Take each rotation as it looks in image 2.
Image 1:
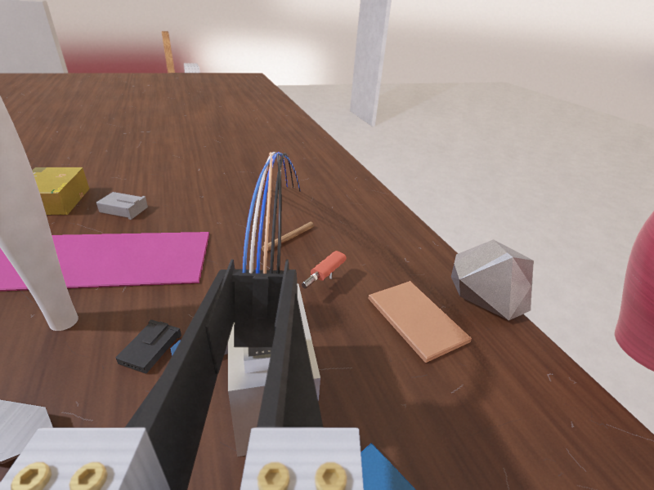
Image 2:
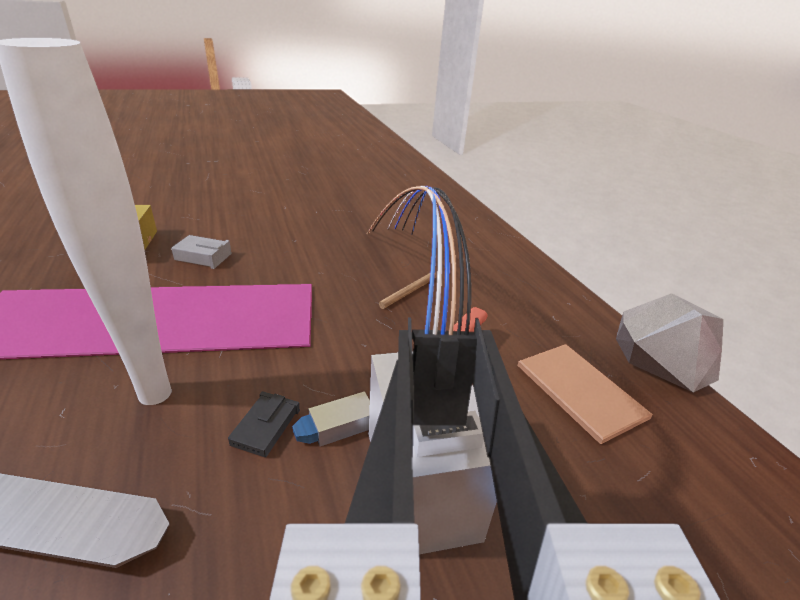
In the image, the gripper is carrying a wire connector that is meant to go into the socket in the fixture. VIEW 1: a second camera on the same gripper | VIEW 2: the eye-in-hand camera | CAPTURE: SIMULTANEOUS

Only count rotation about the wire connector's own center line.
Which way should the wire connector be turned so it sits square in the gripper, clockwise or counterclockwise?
clockwise
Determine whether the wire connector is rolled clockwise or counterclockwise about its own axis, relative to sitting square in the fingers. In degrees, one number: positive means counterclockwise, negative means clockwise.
+8
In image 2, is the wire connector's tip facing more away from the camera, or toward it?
away
